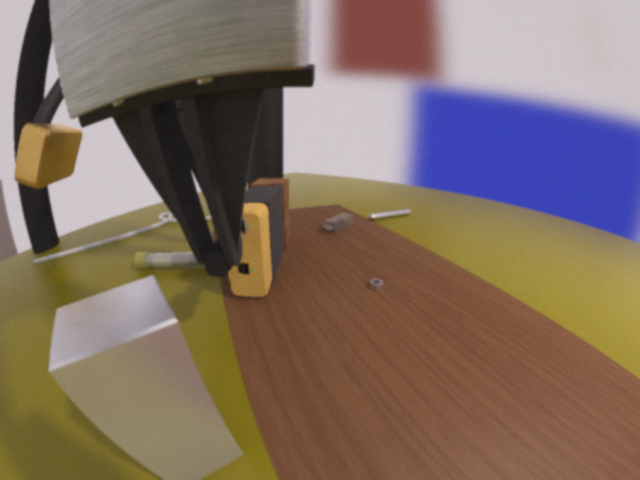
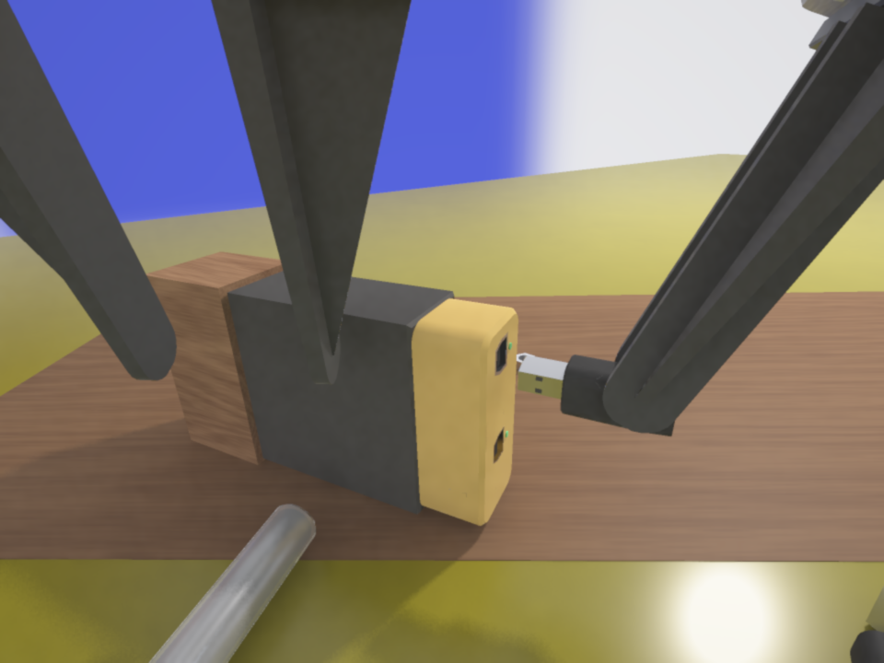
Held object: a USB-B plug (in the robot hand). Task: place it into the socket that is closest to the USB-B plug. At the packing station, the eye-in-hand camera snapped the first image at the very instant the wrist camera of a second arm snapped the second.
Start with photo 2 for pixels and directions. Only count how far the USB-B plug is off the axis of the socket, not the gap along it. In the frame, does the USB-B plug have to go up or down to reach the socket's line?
It has to go up in the frame.
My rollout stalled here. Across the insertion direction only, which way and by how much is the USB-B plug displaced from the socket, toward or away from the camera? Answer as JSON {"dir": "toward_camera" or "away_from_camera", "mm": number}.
{"dir": "away_from_camera", "mm": 3}
